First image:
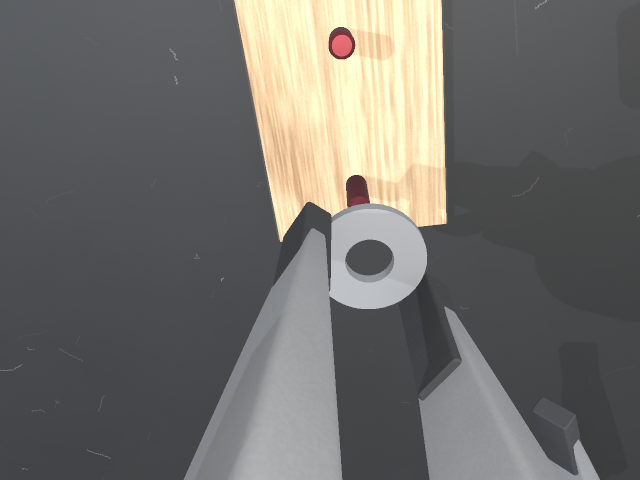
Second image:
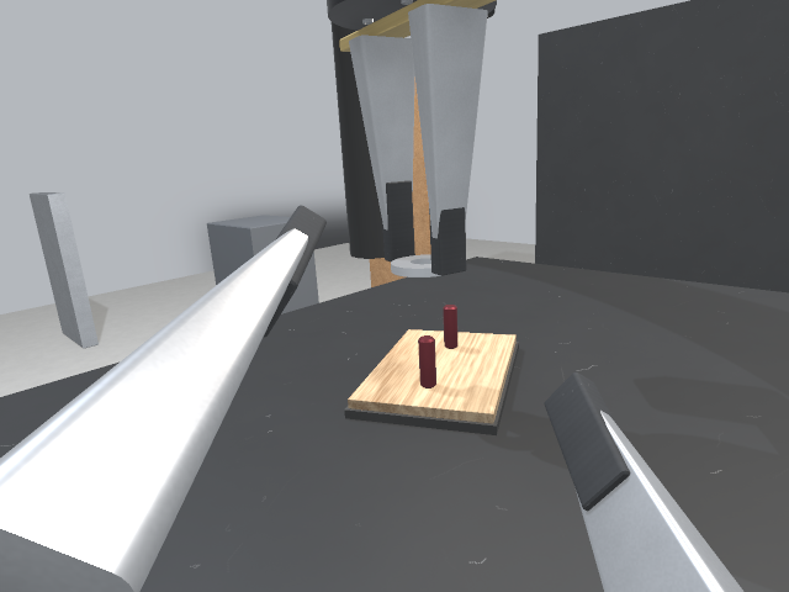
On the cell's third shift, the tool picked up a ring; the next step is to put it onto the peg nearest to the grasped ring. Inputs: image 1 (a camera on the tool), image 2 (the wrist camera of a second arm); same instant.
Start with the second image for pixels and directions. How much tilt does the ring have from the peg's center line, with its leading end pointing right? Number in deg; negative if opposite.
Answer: 0
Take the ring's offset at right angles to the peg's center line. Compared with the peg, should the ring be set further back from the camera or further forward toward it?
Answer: Further back
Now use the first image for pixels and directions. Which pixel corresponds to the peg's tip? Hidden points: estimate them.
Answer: (359, 208)
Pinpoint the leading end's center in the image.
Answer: (368, 254)
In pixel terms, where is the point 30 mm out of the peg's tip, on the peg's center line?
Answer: (363, 243)
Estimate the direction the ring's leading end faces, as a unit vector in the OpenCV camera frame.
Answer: [0.03, -0.44, 0.90]
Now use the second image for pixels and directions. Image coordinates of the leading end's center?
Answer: (425, 269)
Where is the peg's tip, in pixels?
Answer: (426, 337)
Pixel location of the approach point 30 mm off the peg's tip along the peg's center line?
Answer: (424, 283)
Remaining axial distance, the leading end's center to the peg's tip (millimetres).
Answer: 37.2 mm
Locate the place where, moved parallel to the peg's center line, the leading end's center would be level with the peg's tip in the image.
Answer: (428, 338)
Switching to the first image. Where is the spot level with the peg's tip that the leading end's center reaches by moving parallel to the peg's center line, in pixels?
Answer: (362, 209)
